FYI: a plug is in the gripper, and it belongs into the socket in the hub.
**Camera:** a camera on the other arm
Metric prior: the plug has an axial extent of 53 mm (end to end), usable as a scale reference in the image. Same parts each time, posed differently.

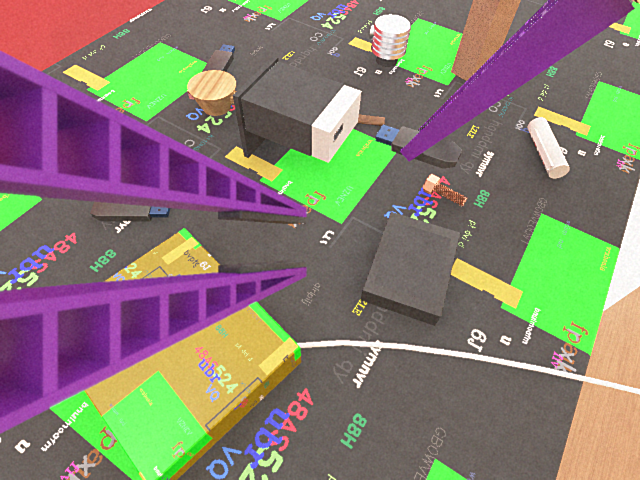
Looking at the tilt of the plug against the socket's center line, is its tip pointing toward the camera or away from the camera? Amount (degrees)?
away, 2 deg
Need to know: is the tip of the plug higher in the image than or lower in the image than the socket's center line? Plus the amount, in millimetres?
higher, 9.1 mm
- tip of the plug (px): (378, 132)
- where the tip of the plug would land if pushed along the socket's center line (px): (339, 118)

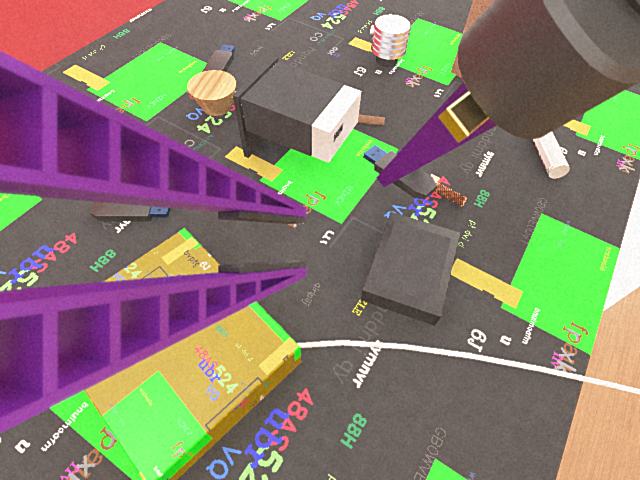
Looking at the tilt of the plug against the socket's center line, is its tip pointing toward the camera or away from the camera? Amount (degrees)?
away, 14 deg
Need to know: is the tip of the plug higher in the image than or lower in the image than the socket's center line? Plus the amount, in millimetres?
lower, 4.1 mm
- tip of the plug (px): (368, 151)
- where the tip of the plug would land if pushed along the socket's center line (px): (337, 139)

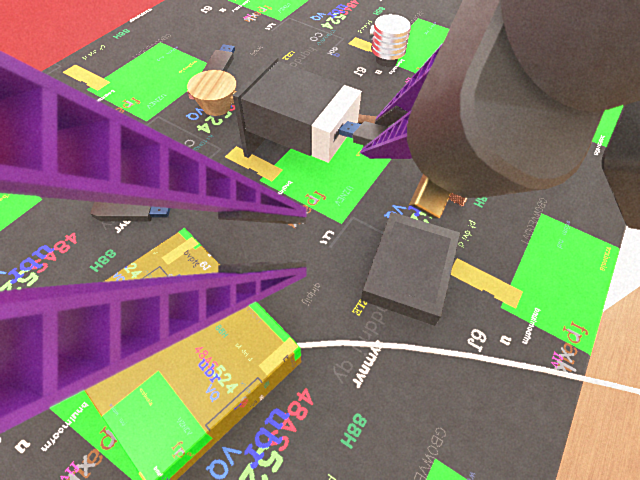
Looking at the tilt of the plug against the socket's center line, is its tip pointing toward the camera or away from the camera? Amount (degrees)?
away, 9 deg
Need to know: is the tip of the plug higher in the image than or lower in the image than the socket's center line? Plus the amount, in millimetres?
higher, 4.3 mm
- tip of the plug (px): (343, 127)
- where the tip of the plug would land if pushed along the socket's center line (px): (342, 127)

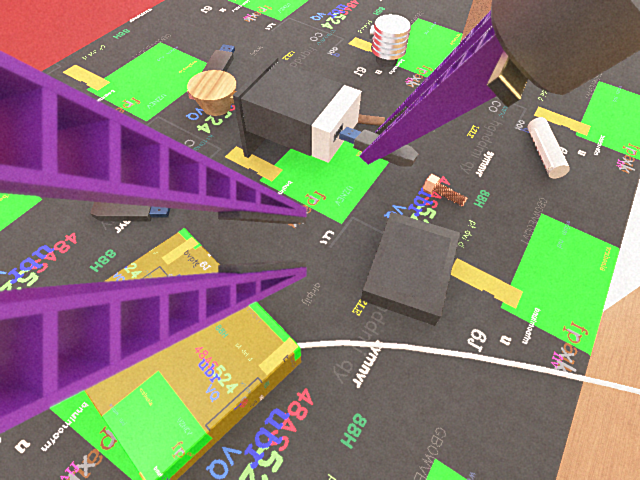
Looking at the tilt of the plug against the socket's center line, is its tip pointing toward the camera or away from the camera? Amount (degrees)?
0 deg
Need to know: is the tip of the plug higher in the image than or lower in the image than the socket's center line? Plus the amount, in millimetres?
higher, 1.2 mm
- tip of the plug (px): (342, 132)
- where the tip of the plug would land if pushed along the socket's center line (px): (338, 130)

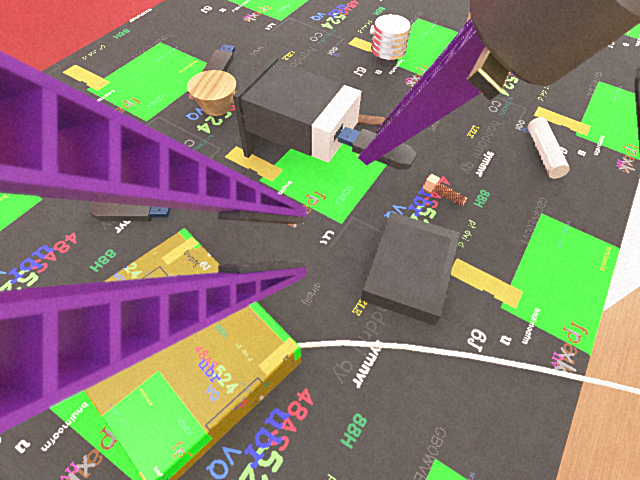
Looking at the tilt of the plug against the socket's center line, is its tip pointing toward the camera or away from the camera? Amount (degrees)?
0 deg
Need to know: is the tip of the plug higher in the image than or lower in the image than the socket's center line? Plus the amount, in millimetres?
0.0 mm
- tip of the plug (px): (341, 133)
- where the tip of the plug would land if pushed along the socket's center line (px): (338, 132)

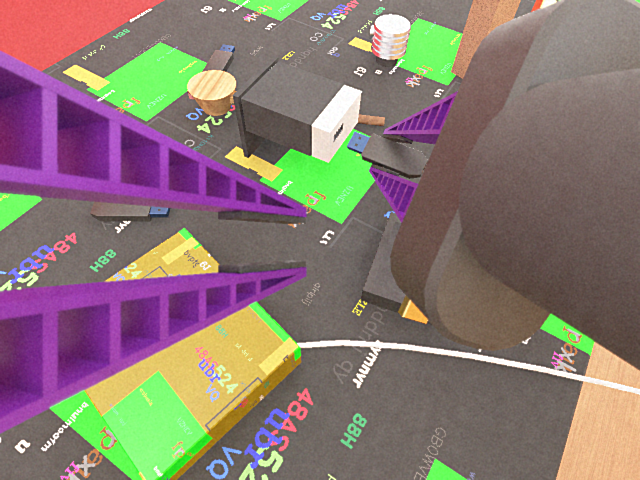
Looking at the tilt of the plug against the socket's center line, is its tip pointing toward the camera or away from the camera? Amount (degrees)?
away, 2 deg
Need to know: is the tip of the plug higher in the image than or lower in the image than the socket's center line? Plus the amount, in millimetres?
lower, 1.6 mm
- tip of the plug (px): (350, 140)
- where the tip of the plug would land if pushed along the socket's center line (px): (336, 134)

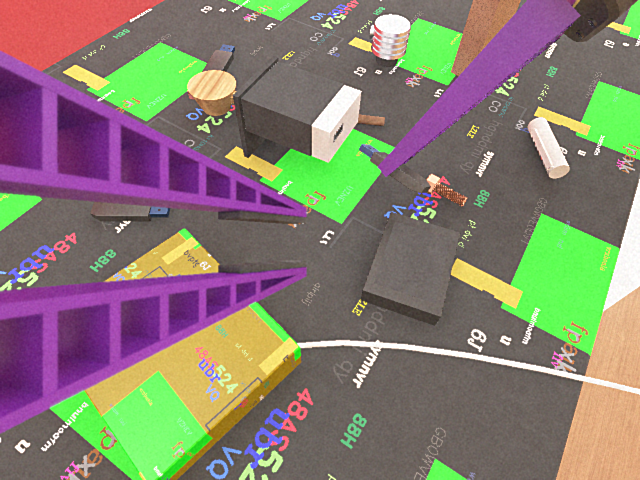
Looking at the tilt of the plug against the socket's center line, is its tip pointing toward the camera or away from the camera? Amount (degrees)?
away, 13 deg
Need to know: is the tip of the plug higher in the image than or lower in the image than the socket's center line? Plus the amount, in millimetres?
lower, 2.8 mm
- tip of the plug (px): (364, 147)
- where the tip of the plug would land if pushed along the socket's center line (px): (337, 136)
